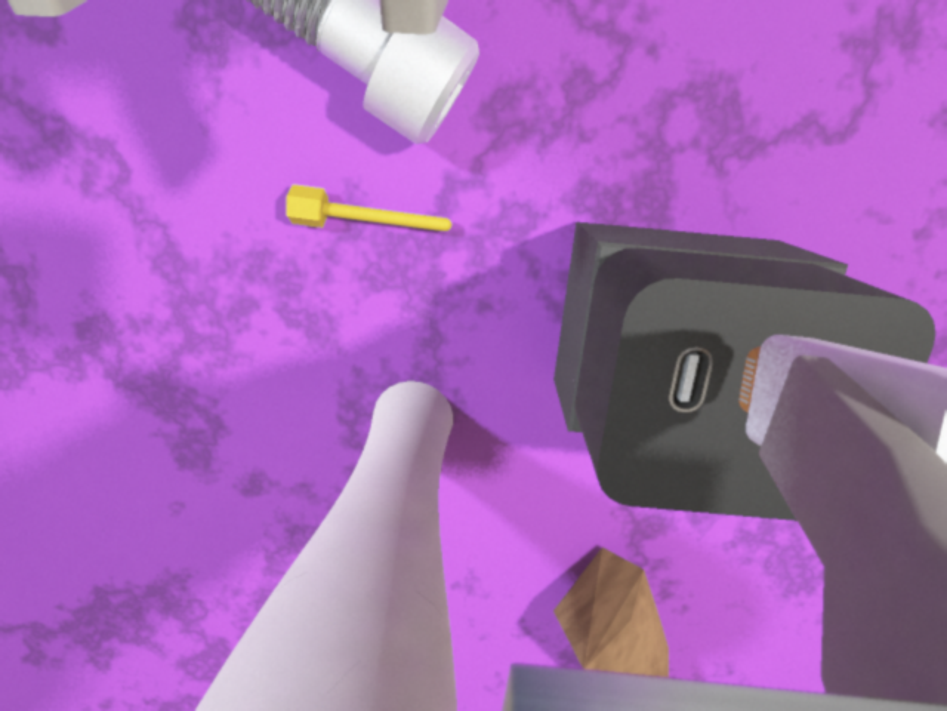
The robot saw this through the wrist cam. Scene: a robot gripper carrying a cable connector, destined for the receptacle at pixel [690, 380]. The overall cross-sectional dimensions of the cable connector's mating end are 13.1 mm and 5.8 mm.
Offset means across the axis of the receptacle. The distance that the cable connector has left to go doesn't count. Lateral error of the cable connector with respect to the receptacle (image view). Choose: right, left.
Right
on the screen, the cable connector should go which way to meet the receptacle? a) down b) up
a
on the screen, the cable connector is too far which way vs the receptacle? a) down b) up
b
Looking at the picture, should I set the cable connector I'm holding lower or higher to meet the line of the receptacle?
lower
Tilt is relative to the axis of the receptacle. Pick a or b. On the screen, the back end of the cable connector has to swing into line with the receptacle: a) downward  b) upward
a
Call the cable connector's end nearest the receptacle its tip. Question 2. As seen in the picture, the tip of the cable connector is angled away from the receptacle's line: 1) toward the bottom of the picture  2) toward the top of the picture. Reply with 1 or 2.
1
